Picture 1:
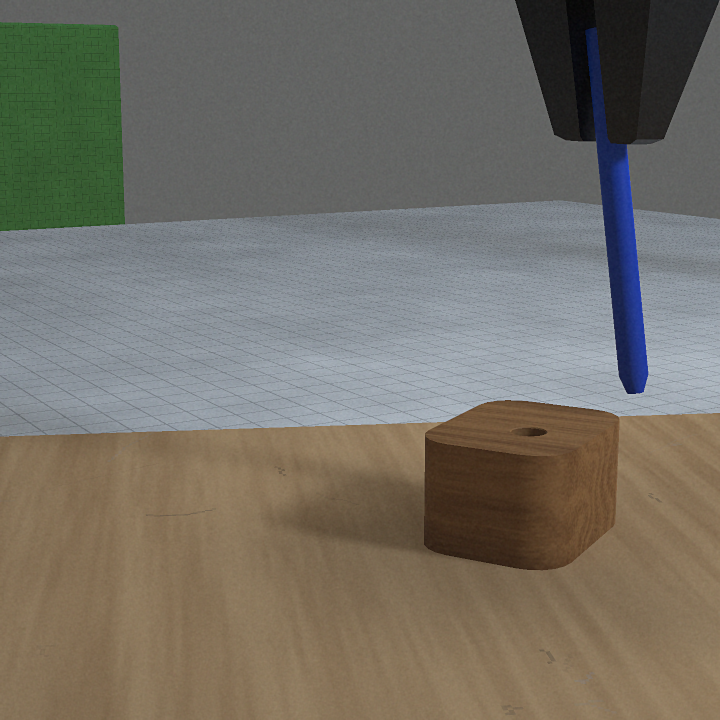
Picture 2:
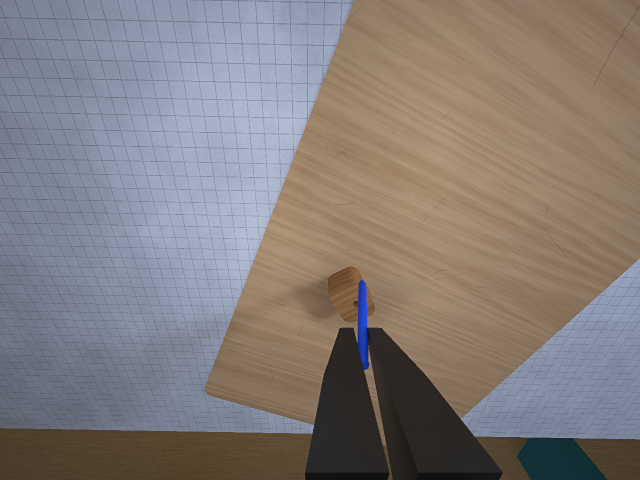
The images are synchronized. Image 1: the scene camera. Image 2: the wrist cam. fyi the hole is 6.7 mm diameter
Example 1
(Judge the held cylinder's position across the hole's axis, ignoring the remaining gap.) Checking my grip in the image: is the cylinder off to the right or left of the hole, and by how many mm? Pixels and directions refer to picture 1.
Right, 20.1 mm
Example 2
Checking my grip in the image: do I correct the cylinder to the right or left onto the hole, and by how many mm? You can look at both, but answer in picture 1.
Left, 20.1 mm
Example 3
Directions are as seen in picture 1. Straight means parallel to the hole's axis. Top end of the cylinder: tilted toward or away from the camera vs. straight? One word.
away
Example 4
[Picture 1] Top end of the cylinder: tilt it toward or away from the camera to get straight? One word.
toward
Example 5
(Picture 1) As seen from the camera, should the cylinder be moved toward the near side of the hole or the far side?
near
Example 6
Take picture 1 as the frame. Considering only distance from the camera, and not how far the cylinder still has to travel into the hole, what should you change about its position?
Move it closer to the camera
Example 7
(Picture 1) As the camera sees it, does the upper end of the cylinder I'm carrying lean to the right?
No
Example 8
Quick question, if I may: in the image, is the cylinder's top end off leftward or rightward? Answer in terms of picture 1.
It is off 8° leftward.
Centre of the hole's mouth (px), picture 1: [528, 431]
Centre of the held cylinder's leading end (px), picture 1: [635, 392]
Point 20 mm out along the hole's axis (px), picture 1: [531, 327]
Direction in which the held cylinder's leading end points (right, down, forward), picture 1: [0.11, 0.99, 0.09]
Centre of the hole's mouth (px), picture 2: [356, 304]
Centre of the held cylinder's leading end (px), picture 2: [362, 281]
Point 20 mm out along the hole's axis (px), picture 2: [360, 321]
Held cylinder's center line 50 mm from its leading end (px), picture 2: [362, 332]
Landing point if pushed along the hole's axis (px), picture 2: [361, 278]
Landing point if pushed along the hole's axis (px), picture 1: [634, 416]
